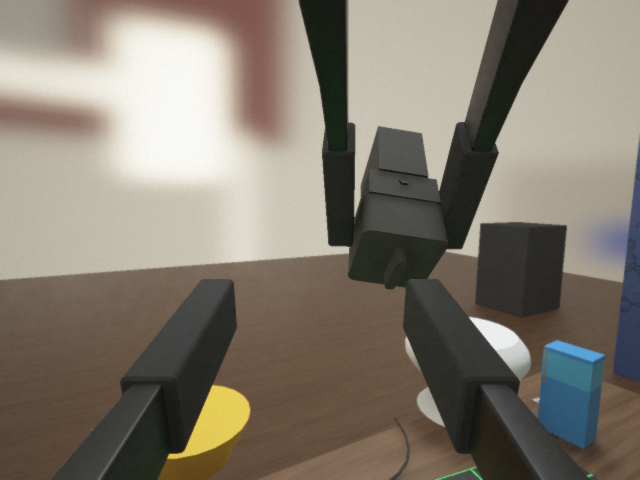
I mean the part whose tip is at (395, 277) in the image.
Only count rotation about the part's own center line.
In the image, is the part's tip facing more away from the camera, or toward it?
Toward

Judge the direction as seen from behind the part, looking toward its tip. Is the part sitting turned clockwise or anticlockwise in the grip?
Anticlockwise

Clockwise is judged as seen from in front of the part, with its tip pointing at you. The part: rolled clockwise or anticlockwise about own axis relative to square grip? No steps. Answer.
Clockwise
